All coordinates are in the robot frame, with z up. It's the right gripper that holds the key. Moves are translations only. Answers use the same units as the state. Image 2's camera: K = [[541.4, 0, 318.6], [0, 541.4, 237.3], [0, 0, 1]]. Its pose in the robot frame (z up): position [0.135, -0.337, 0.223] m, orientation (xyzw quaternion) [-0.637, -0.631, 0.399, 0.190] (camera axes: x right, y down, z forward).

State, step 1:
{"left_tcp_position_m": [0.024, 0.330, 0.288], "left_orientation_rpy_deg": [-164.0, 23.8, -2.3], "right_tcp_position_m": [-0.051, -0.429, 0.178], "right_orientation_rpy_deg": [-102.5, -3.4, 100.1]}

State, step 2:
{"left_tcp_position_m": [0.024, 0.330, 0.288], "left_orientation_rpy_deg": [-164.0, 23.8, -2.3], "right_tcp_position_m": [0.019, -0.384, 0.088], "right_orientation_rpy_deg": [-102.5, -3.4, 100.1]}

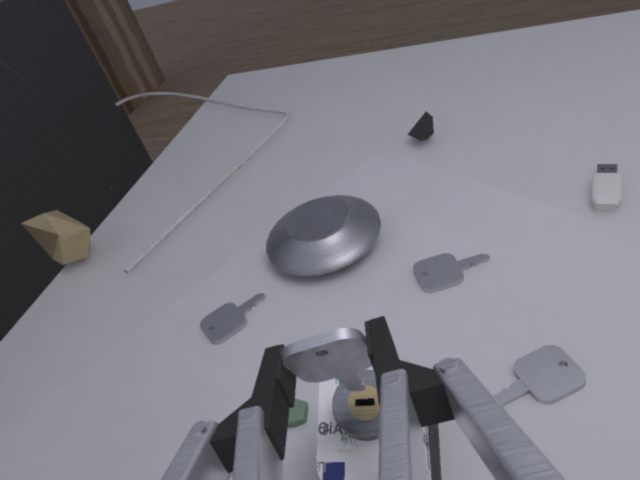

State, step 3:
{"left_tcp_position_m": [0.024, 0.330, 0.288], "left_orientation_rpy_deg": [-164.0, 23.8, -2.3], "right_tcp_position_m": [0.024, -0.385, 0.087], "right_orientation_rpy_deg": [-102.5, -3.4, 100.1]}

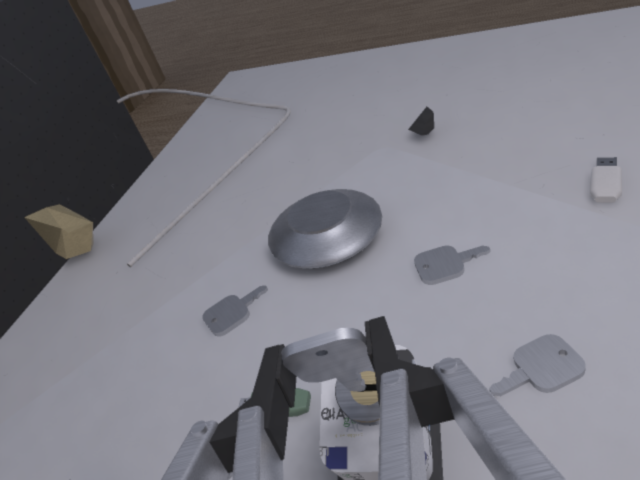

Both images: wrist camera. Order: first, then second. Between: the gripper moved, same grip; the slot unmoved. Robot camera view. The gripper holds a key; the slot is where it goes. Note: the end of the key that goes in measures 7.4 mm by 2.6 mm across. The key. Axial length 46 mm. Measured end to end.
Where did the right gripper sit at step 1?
[-0.051, -0.429, 0.178]
